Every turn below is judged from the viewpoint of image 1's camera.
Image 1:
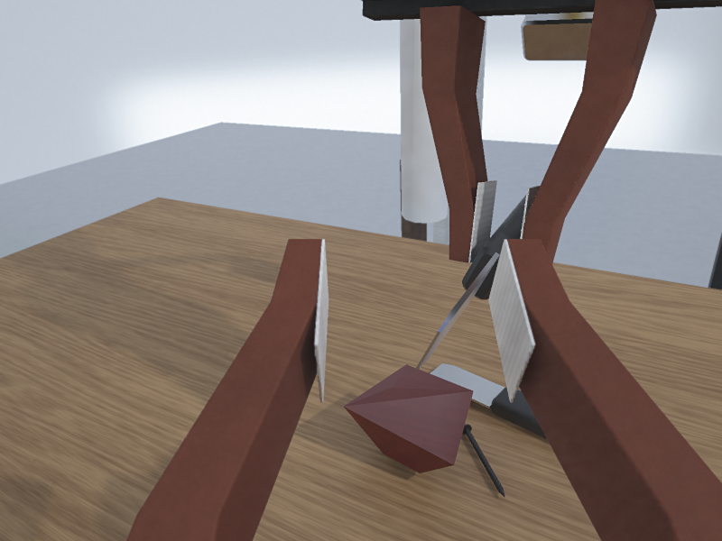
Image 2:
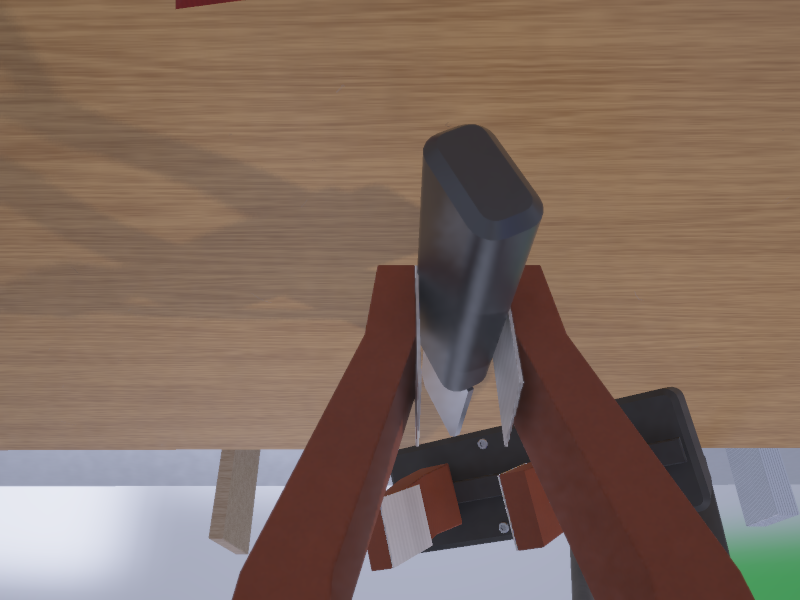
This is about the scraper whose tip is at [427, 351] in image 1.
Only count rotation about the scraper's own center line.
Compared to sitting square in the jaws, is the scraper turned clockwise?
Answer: yes
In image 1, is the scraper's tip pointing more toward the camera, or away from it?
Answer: toward
